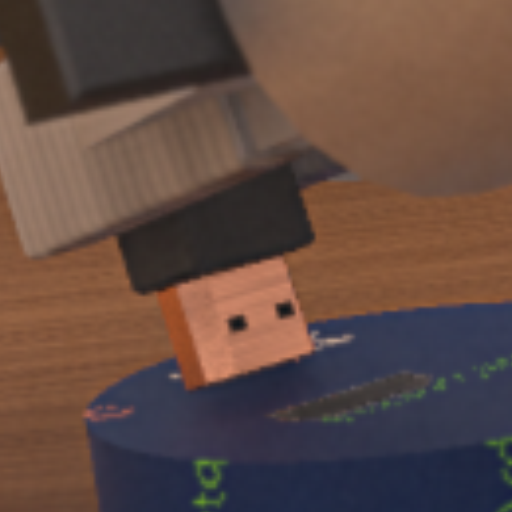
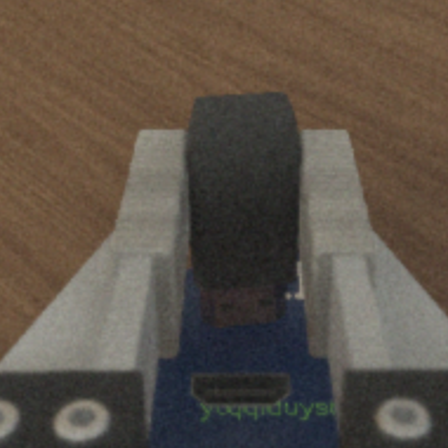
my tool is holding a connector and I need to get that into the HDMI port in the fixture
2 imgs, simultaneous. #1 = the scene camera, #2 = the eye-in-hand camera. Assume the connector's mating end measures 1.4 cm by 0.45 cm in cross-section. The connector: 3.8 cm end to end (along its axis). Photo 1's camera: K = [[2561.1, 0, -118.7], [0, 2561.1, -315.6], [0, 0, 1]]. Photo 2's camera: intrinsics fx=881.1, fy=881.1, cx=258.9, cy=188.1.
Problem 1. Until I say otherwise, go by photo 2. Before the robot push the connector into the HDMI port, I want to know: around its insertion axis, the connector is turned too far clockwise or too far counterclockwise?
Too far counterclockwise

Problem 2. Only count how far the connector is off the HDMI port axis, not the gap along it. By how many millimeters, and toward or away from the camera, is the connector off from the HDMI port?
13.3 mm away from the camera.

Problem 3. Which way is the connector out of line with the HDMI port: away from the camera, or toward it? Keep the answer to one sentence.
It is out of line away from the camera.

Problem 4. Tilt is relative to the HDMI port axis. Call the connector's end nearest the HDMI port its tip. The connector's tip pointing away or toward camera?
toward

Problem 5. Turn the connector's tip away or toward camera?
away
